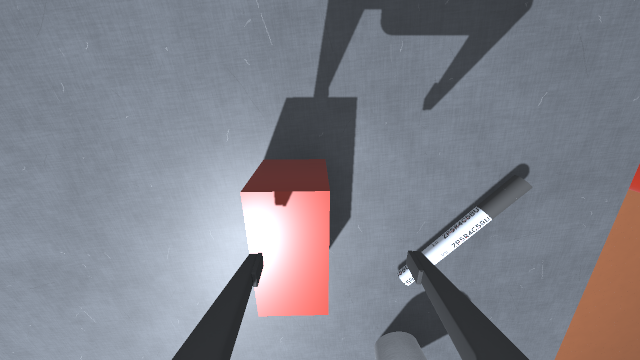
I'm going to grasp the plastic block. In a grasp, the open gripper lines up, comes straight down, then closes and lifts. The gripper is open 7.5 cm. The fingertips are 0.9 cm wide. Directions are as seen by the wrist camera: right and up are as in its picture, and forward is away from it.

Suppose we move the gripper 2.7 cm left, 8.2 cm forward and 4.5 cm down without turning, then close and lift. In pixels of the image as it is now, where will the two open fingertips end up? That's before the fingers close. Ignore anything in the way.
[255, 277] and [340, 276]

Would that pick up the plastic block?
Yes
